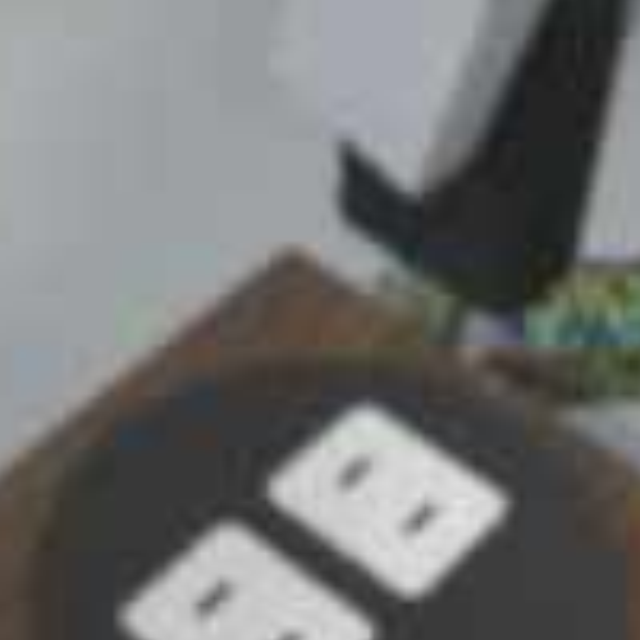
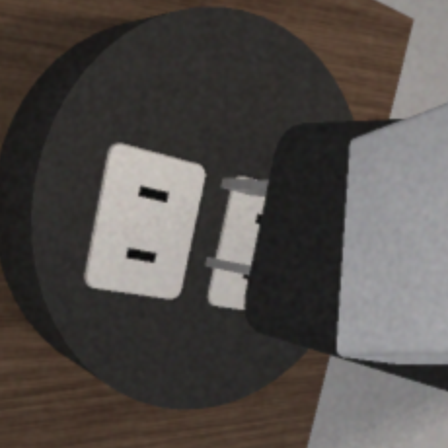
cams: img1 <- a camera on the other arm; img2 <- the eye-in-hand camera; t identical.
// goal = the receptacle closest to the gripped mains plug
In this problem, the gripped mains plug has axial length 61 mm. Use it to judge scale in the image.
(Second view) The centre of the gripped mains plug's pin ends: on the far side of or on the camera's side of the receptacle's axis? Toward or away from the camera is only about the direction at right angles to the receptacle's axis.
Camera's side

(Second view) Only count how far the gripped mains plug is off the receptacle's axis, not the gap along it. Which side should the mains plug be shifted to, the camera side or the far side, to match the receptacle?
The far side, 4.9 mm.

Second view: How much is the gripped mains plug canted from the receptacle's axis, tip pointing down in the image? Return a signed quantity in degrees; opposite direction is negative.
2

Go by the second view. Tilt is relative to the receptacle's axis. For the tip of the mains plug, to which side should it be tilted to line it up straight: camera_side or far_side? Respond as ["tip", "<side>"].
["tip", "far_side"]

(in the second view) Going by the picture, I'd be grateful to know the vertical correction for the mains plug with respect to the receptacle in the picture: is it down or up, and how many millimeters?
Down, 2.9 mm

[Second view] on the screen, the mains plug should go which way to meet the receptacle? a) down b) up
a
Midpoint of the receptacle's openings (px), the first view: x=387, y=495
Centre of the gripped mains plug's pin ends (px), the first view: x=443, y=326
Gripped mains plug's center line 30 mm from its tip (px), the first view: x=465, y=164
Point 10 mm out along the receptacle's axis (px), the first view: x=391, y=453
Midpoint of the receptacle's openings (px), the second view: x=147, y=225
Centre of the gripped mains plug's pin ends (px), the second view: x=227, y=225
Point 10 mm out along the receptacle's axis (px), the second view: x=172, y=230
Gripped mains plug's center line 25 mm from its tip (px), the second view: x=338, y=240
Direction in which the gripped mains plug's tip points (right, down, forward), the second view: [-0.55, -0.22, 0.81]
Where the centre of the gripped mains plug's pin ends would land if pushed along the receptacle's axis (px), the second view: x=129, y=206
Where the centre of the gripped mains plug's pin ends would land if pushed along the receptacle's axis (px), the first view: x=423, y=486
